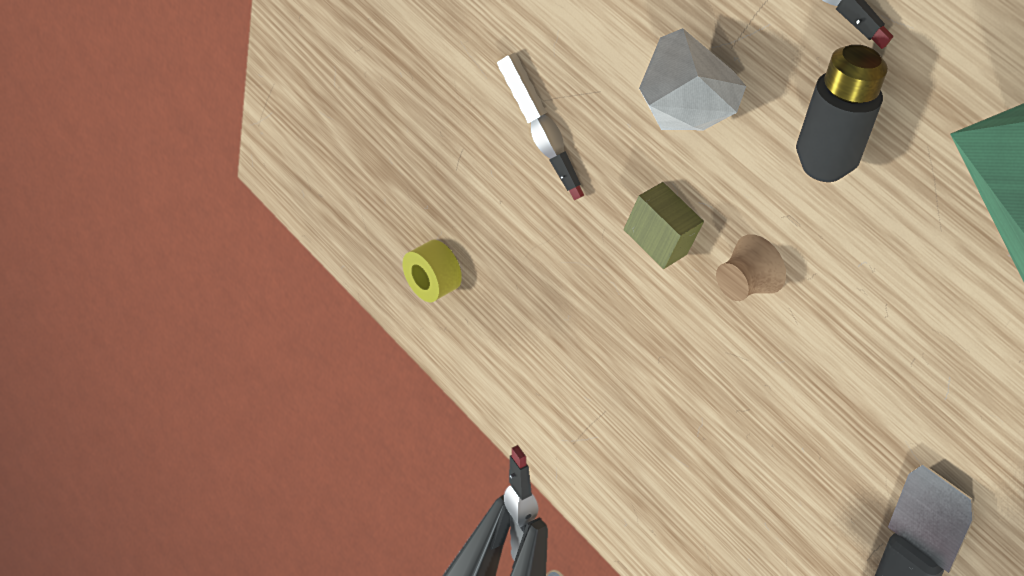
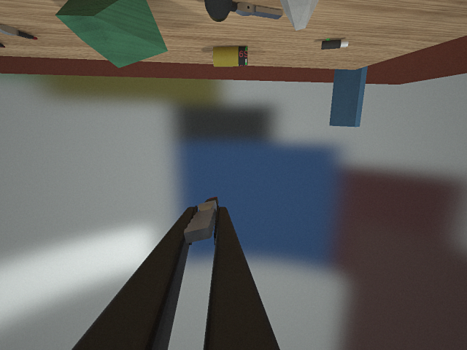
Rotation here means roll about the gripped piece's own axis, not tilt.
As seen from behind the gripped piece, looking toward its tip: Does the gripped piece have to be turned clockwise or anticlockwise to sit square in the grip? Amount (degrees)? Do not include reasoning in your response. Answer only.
13° clockwise
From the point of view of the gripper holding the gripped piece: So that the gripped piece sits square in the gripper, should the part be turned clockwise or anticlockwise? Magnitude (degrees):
13° clockwise
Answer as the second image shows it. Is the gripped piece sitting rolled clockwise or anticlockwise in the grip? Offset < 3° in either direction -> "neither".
Anticlockwise
